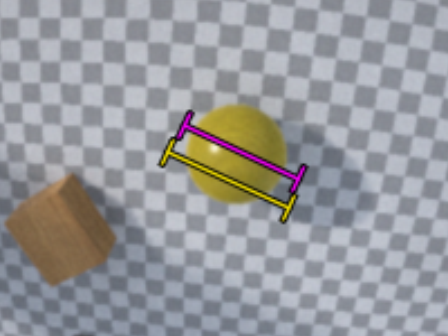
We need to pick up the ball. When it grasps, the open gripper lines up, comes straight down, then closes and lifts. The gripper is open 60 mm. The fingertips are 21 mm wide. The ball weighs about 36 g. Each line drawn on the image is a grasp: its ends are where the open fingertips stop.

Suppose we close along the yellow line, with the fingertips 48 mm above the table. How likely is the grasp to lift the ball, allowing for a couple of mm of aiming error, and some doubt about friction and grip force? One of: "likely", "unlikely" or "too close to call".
unlikely
